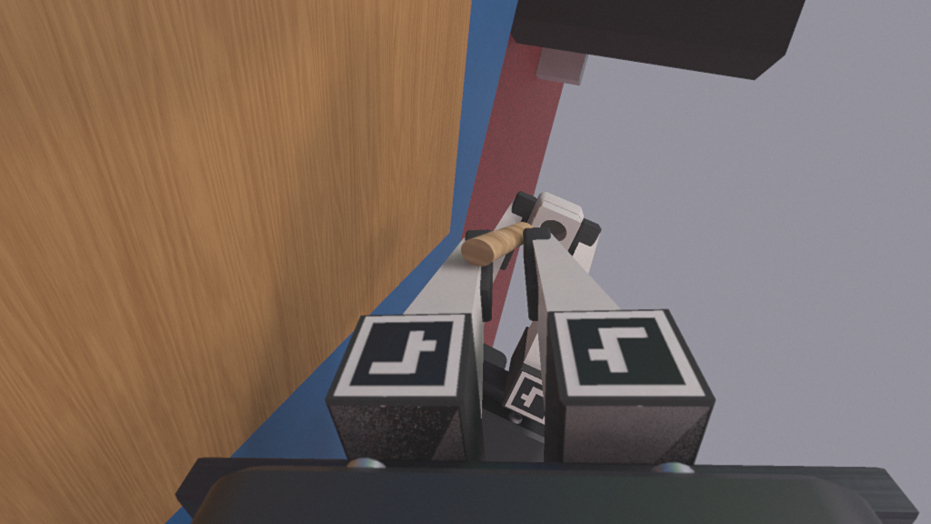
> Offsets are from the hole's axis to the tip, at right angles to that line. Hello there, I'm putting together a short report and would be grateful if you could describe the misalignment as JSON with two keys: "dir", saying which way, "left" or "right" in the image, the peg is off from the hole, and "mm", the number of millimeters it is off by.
{"dir": "left", "mm": 8.9}

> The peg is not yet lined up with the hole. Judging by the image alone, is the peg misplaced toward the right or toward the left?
Toward the left

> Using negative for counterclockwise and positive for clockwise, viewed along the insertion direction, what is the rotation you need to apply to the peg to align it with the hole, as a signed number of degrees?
+6°

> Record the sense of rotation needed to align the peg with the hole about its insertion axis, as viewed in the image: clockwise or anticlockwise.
clockwise

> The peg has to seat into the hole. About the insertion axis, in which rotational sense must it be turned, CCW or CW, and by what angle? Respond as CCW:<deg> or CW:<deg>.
CW:6

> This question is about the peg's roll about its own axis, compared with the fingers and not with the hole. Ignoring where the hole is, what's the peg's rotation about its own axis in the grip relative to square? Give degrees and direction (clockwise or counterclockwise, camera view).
20° clockwise

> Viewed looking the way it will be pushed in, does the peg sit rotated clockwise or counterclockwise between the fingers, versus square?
clockwise

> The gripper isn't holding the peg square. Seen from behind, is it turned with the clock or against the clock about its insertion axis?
It's turned with the clock.

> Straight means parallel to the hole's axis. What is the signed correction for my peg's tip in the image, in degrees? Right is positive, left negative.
-8°

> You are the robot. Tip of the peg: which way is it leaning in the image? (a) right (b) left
a

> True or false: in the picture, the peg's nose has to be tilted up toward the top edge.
True

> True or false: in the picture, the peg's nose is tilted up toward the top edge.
False
